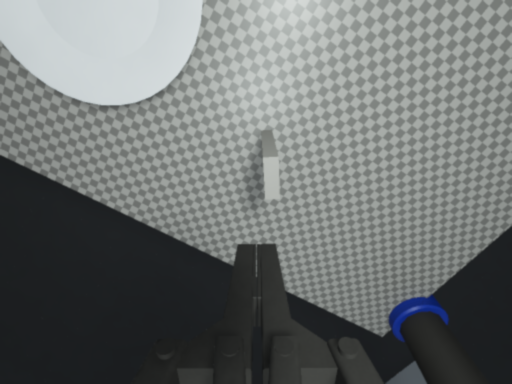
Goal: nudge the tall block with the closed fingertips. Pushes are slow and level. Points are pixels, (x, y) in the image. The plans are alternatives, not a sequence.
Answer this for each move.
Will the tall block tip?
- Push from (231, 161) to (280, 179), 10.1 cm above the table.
Yes
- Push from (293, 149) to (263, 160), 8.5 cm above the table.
Yes
